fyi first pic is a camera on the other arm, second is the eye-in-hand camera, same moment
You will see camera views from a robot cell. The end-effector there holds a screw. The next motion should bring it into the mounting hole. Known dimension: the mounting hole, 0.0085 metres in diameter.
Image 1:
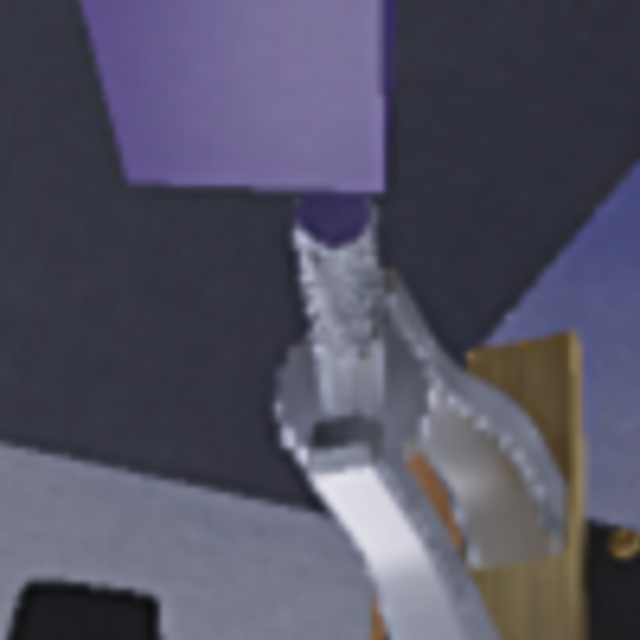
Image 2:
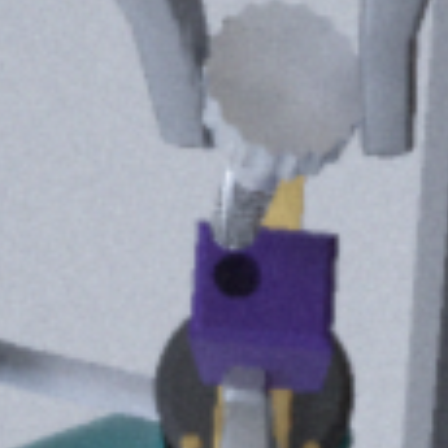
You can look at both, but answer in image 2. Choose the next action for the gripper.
Tilt the screw's back end 9° left, pivoting on its tip. Shift the screw 5 mm toward the camera. Then guide it straight in.
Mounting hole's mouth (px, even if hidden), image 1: (275, 131)
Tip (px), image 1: (333, 214)
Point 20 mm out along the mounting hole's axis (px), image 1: (291, 263)
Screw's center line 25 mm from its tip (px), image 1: (346, 324)
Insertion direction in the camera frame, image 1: [0.02, -0.45, -0.89]
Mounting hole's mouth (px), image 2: (237, 275)
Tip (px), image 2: (234, 227)
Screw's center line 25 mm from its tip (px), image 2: (255, 168)
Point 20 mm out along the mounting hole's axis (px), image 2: (233, 236)
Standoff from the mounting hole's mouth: 11 mm
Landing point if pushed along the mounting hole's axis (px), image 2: (236, 249)
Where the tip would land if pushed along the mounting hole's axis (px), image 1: (327, 139)
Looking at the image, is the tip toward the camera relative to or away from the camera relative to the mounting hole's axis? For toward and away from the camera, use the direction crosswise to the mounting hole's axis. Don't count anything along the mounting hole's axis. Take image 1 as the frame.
Toward
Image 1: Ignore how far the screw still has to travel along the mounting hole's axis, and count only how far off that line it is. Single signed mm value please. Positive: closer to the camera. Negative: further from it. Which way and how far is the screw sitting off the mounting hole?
1
